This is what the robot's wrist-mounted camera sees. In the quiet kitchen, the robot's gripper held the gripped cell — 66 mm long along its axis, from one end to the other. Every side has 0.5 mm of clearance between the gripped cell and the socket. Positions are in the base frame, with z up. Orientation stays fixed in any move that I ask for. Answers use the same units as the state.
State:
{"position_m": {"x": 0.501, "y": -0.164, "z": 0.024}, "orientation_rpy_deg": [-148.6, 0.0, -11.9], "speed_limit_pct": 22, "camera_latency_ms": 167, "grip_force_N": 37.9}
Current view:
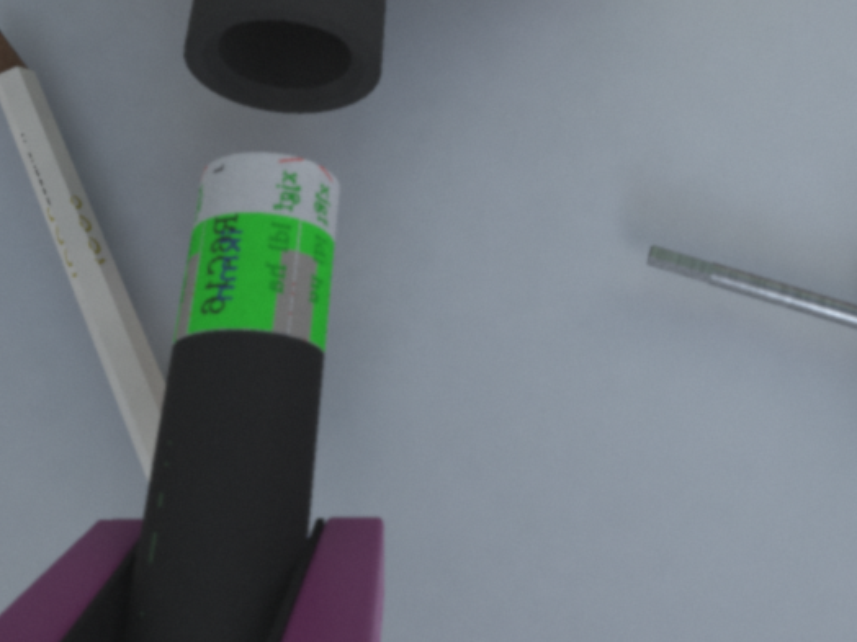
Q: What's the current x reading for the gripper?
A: 0.501
